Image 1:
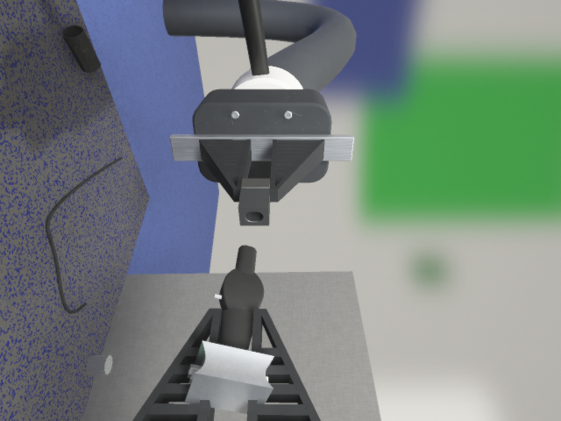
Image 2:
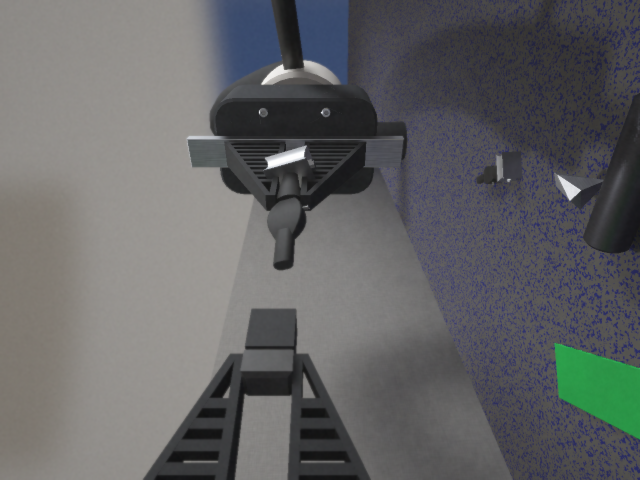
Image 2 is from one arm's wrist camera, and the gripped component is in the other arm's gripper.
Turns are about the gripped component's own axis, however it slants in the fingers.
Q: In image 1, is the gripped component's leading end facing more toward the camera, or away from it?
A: away
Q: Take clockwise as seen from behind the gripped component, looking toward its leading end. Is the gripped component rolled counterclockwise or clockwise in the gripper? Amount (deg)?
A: clockwise, 19.0 deg
